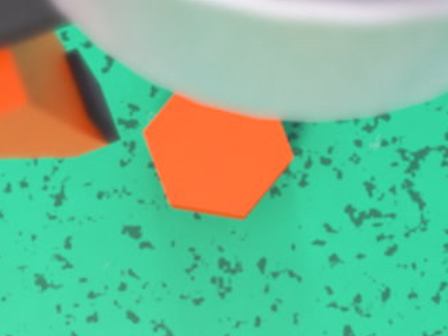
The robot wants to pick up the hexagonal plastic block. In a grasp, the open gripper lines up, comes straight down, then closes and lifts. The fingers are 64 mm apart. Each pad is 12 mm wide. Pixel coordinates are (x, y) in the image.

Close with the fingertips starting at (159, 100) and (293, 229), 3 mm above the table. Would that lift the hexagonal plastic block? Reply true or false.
true
